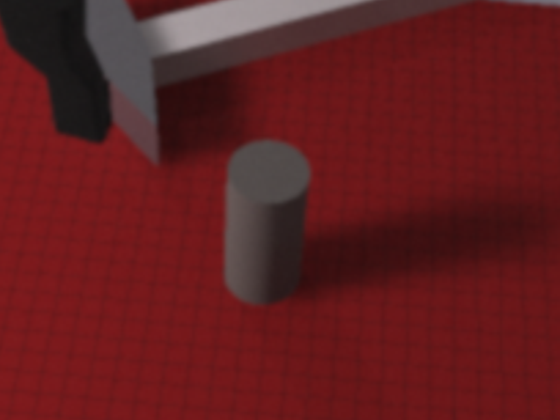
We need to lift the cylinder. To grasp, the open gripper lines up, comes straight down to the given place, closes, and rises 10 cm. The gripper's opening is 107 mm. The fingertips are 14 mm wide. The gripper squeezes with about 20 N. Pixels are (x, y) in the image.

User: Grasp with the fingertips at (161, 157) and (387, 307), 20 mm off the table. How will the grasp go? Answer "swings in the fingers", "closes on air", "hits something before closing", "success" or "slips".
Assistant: success
